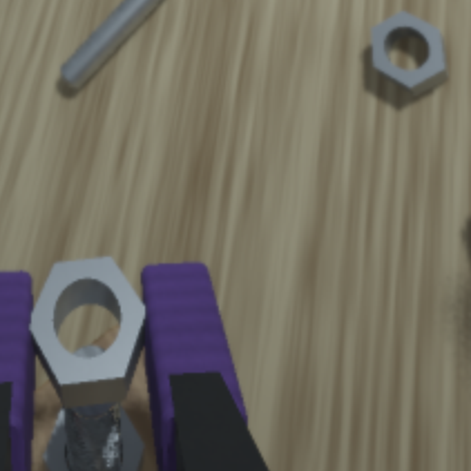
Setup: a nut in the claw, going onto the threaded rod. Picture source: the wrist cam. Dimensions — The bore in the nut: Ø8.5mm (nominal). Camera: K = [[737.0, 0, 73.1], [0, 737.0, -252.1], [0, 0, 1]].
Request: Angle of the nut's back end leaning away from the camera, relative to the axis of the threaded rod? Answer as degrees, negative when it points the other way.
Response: 0
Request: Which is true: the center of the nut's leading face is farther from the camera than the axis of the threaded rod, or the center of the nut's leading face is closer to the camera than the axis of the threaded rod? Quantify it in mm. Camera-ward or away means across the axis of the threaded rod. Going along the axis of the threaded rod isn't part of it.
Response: 1.8 mm farther
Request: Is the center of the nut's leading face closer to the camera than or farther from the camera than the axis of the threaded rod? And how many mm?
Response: 1.8 mm farther
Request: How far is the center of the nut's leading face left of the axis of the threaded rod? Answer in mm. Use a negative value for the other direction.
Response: -0.1
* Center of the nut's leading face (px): [90, 342]
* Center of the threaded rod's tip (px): [91, 379]
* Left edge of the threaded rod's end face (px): [61, 381]
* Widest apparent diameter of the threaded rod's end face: 73 px
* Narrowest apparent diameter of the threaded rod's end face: 59 px
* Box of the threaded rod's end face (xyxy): [61, 344, 120, 417]
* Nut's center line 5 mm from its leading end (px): [87, 323]
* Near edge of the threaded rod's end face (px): [92, 417]
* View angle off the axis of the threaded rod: 20 degrees
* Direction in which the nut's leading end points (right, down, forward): [0.07, 0.87, 0.50]
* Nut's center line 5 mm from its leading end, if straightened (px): [89, 323]
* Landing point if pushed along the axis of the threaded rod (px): [91, 363]
